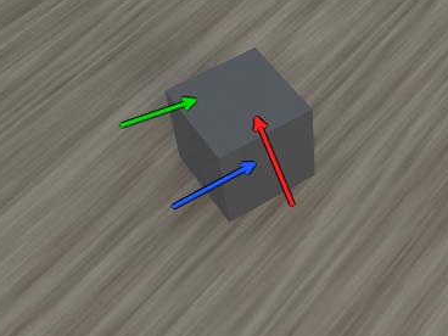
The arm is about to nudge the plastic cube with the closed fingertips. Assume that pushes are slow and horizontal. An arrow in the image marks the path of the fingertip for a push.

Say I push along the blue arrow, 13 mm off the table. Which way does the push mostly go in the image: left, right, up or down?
right

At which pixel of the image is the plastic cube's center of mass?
(242, 134)

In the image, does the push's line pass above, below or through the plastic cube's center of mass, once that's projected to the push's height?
Below it

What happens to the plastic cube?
It slides, and turns counterclockwise by about 35° (seen from above).
